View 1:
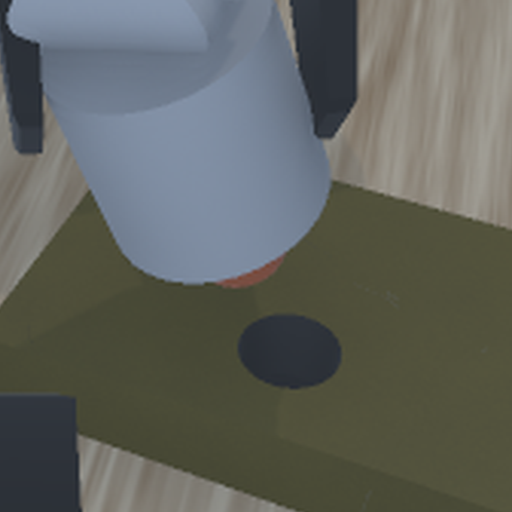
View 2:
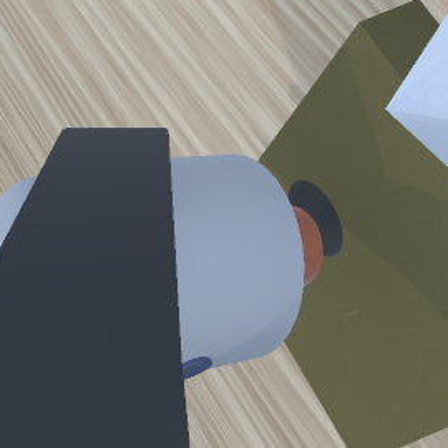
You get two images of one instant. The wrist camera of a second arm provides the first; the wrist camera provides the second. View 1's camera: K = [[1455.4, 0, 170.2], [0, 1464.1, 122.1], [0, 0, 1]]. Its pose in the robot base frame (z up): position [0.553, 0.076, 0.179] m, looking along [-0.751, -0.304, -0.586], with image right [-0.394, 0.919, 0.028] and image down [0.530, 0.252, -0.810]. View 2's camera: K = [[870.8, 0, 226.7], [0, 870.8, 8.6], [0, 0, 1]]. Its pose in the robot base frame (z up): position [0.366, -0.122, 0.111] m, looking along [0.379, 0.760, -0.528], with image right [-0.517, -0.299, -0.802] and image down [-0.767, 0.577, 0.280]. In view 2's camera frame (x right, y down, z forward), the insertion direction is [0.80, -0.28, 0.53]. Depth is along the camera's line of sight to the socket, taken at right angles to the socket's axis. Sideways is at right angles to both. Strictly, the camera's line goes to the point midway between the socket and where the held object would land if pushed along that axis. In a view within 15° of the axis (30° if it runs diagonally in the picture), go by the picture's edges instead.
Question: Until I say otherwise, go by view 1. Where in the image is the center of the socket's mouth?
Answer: (289, 350)
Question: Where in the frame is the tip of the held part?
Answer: (244, 253)
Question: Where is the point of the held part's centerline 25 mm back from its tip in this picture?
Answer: (198, 142)
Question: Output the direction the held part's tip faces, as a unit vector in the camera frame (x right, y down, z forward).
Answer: [0.30, 0.70, 0.65]
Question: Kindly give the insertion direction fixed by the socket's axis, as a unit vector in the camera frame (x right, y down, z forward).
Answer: [-0.03, 0.81, 0.59]
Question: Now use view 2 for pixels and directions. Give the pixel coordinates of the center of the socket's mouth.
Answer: (314, 218)
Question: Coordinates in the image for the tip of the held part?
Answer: (296, 245)
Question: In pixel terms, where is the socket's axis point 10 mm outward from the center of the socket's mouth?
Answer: (276, 238)
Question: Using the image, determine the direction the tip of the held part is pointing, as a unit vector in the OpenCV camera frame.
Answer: [0.80, 0.06, 0.60]
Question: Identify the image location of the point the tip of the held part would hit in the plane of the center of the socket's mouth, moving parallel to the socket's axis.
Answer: (347, 217)
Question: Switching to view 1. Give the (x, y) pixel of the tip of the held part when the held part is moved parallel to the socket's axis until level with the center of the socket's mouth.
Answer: (239, 313)
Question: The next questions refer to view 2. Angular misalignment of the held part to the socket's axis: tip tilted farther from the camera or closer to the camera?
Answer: farther
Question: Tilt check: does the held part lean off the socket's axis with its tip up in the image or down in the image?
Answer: down
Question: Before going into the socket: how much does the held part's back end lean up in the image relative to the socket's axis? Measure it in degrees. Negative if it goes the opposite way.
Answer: 15.5
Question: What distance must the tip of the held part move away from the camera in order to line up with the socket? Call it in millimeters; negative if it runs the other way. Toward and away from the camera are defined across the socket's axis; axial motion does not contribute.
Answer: 10.9
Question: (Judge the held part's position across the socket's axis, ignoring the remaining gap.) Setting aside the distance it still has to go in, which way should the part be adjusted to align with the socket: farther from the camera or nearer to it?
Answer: Farther
